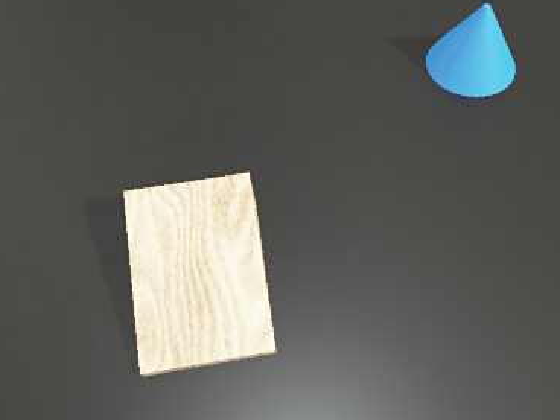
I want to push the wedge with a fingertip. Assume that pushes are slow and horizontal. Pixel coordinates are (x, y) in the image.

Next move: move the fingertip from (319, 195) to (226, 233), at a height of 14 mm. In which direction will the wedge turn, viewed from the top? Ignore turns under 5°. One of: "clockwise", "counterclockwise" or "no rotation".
no rotation

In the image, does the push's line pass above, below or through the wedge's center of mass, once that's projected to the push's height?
Through it

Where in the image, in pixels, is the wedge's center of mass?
(198, 254)

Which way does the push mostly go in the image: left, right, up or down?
left
